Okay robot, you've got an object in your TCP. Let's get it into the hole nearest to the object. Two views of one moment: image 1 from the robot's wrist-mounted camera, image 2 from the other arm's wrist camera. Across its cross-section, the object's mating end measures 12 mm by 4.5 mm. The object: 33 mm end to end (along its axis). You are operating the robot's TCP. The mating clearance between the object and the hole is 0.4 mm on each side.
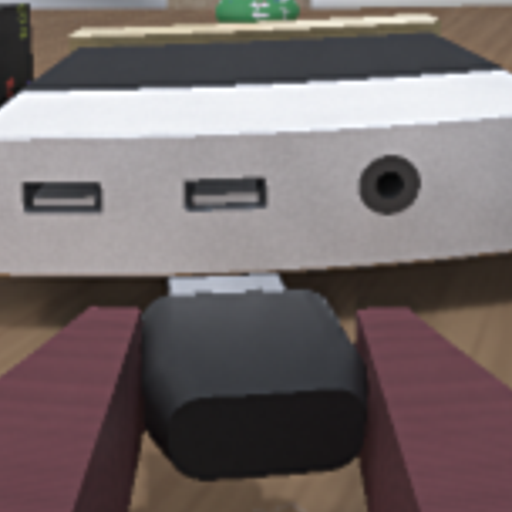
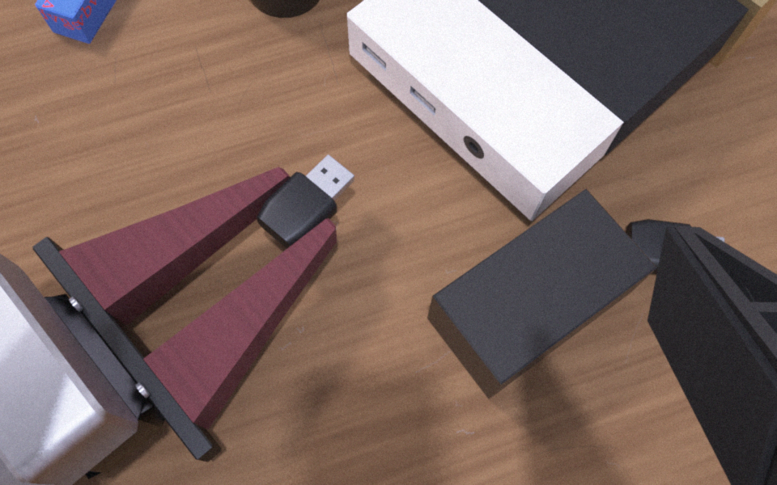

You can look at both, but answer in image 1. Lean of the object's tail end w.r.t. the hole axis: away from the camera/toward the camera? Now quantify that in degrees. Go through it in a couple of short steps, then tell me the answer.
If it were straight, the object would be seen about 23° from end-on
It's seen about 21° from end-on
Its tail end leans 23 - 21 = 2° toward the camera, so its tip points away from the camera
So: Toward, 2°

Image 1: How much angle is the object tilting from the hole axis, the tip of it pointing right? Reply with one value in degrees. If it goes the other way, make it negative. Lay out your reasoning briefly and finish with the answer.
Tip at (224, 294)
30 mm back along its center line: (263, 420)
If it were straight, that would be at (221, 436)
The difference has a component of 41.4 px right
At about 12.65 px/mm, that's 41.4 / 12.65 = 3.3 mm
Its tail end leans asin(3.3 / 30) = 6° that way, so its tip points left
So: -6
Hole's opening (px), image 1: (225, 194)
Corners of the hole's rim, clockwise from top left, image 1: (182, 179), (266, 176), (267, 209), (184, 212)
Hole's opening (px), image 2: (422, 100)
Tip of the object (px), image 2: (341, 167)
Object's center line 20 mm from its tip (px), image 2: (300, 207)
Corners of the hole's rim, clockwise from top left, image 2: (410, 85), (435, 108), (434, 116), (409, 93)
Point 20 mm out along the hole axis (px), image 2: (380, 134)
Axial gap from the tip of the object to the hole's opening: 38.3 mm
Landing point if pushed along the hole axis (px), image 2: (422, 101)
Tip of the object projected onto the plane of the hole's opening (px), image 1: (226, 196)
